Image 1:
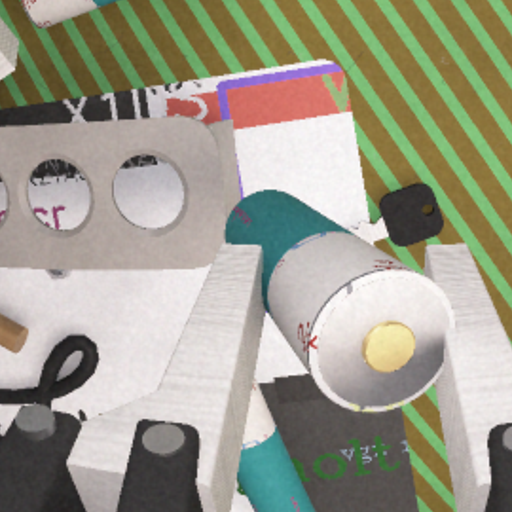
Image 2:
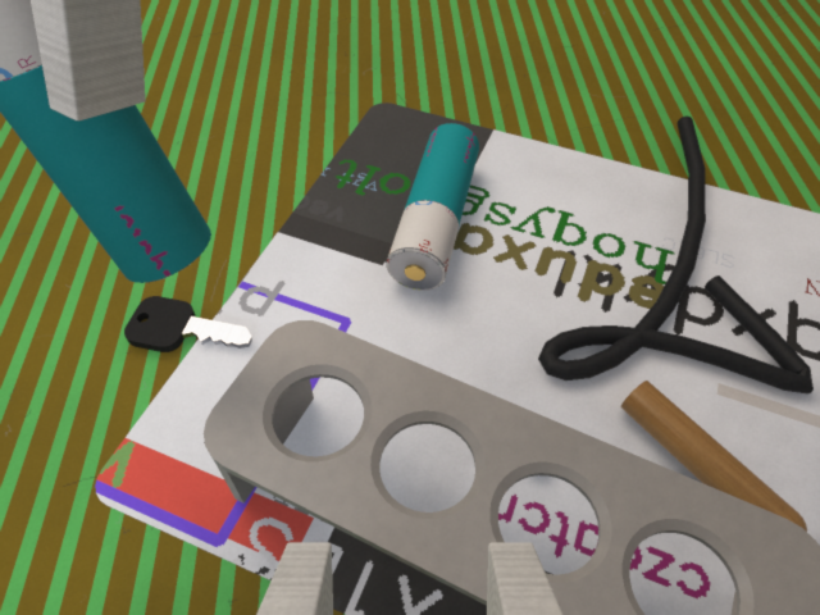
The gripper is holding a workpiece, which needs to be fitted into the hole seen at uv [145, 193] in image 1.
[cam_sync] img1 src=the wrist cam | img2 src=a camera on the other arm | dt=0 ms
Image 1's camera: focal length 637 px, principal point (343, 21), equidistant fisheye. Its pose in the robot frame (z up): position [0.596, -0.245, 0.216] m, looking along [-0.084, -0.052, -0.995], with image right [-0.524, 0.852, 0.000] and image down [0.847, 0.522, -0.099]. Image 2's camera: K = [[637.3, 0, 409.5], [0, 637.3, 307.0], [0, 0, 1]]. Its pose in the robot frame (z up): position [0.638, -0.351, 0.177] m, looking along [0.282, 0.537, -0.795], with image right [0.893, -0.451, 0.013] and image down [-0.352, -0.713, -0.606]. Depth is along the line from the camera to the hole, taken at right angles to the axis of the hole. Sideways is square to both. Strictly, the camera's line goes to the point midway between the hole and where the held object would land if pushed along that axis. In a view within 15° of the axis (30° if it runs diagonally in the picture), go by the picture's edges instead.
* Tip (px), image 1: (269, 233)
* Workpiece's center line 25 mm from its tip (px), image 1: (297, 260)
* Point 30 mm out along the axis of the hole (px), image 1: (108, 212)
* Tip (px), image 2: (168, 252)
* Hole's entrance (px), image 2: (317, 410)
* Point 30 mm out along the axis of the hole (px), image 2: (302, 340)
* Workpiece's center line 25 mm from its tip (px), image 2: (103, 155)
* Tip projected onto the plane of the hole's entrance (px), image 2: (202, 331)
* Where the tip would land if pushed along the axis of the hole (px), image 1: (281, 208)

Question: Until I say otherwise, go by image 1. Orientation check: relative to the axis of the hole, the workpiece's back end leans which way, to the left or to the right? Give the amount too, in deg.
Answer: 19° right

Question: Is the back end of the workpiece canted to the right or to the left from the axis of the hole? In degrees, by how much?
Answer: 19° right

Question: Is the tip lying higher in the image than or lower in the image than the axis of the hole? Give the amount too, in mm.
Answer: 2.8 mm lower
